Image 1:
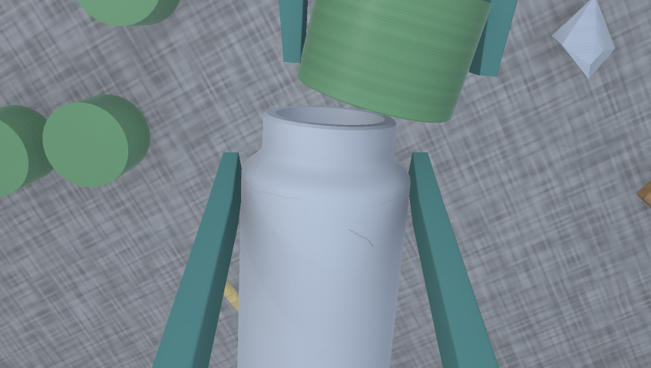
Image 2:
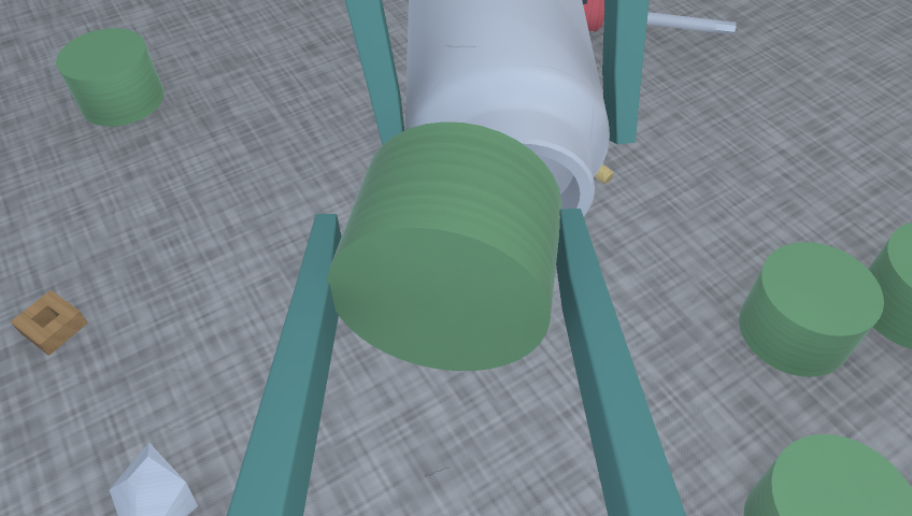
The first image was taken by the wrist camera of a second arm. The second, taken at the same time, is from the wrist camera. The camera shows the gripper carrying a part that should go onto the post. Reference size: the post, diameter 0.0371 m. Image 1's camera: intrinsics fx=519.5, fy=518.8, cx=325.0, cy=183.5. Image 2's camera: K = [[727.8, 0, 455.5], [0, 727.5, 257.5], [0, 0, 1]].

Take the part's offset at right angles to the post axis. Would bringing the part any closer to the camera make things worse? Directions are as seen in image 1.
Yes
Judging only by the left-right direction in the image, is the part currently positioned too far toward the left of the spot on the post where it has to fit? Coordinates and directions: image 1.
No
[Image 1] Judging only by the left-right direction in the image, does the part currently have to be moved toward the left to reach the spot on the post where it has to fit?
Yes
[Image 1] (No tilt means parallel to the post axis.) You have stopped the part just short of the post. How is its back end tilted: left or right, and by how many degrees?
Right, 11.1°
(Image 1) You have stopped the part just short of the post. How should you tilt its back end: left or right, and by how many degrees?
Left, 11.1°
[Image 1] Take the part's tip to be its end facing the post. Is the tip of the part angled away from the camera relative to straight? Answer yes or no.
yes
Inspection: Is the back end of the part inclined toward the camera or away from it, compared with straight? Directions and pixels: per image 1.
The back end is inclined 4.7° toward the camera.
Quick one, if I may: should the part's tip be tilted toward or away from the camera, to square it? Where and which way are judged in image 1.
Toward
